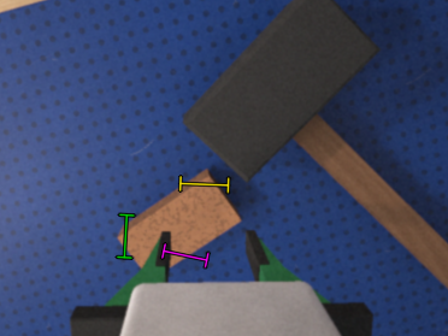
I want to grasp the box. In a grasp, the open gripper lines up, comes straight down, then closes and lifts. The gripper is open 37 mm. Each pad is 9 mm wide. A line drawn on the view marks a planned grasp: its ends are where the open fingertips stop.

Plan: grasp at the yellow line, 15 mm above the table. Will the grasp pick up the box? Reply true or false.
false
